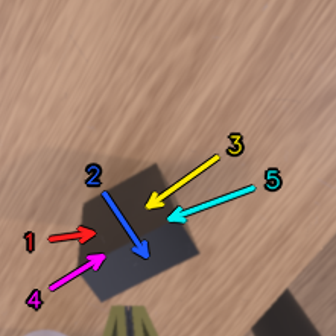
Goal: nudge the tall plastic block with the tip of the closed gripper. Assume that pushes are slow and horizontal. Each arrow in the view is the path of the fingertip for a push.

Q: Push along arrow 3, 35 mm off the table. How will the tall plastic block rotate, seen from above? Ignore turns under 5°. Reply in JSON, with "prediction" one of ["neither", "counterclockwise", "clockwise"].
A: {"prediction": "neither"}
